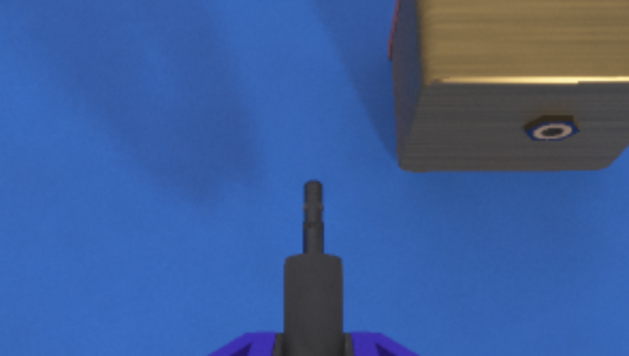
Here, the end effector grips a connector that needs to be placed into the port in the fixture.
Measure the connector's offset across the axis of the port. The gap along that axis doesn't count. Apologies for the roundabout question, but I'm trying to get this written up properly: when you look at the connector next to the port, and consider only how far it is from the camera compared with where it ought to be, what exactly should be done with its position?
Move it farther from the camera
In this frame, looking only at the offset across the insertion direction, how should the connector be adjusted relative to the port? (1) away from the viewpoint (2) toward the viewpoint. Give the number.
1
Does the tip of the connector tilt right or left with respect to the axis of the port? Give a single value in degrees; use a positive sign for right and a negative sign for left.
1
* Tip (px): [313, 182]
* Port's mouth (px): [552, 131]
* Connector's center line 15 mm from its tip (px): [313, 266]
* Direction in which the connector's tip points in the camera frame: [0.00, -0.91, 0.42]
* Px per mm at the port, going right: 5.5
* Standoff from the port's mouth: 11 mm
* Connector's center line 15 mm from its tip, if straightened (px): [314, 266]
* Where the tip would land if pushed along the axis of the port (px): [312, 125]
